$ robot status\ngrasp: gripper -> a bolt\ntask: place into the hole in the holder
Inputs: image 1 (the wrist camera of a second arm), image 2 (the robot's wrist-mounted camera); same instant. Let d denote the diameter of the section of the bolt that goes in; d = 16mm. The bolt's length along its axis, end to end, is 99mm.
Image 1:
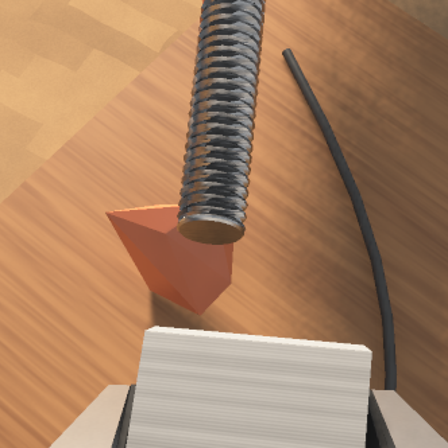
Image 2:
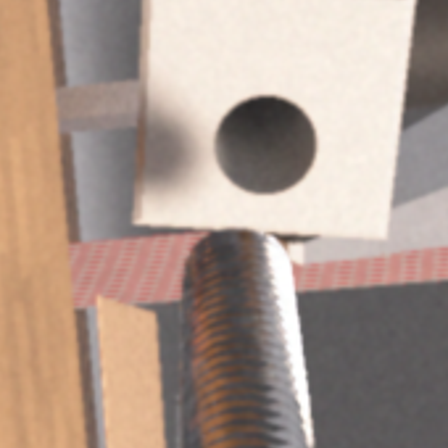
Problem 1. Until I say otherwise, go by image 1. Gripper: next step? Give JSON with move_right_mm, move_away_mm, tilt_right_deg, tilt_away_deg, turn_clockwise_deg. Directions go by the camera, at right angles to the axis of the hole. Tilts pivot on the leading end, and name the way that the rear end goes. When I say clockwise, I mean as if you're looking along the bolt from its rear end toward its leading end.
{"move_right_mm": 9.7, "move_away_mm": -5.8, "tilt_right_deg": 2, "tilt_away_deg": 1, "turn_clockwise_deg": 0}
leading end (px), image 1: (210, 232)
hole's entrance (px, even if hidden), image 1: (238, 359)
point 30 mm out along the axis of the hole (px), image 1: (255, 227)
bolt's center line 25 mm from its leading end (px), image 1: (220, 134)
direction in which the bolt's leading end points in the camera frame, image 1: [-0.09, 0.96, -0.27]
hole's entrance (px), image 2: (265, 145)
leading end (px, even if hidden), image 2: (235, 273)
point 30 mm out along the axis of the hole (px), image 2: (270, 208)
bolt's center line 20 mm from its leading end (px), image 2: (238, 334)
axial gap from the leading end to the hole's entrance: 29.8 mm
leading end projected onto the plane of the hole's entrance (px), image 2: (235, 205)
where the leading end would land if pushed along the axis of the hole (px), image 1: (192, 359)
